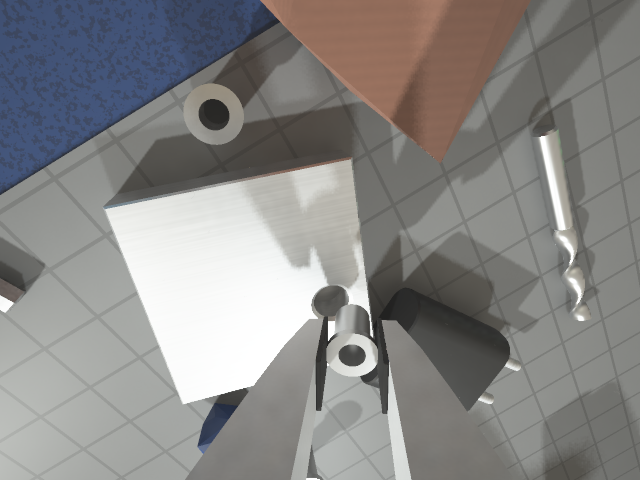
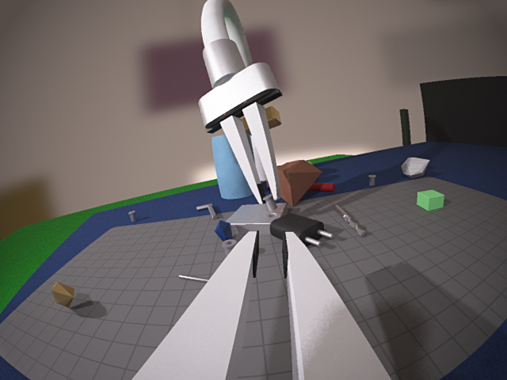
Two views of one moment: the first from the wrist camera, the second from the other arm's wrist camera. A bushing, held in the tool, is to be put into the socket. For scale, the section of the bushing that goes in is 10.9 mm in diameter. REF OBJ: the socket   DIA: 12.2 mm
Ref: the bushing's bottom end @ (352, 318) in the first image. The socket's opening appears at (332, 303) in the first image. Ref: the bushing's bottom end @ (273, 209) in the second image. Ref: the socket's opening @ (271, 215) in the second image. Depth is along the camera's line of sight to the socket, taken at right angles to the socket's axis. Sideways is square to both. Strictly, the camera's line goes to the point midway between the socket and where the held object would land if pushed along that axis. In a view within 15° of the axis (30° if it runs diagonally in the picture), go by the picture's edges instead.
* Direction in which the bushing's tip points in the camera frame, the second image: [0.39, 0.92, 0.10]
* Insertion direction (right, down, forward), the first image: [-0.20, -0.37, 0.91]
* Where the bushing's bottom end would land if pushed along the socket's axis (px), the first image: (345, 304)
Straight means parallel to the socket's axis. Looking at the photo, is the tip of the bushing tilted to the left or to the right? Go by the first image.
To the right.
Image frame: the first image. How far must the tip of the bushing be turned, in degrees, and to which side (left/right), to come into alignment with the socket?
15 degrees, left
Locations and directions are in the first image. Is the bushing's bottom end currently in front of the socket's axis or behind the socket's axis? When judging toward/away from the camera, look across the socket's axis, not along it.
Behind
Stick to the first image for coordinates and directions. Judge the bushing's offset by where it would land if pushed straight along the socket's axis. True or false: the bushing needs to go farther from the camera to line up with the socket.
False
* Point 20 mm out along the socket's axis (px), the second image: (269, 200)
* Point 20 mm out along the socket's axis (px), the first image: (348, 338)
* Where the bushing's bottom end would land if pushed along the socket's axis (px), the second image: (274, 215)
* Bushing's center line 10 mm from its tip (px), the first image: (352, 338)
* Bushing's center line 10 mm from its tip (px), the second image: (270, 201)
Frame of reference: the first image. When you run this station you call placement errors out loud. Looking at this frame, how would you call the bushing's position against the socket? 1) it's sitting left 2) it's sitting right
2
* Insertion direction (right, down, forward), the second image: [0.15, 0.96, 0.23]
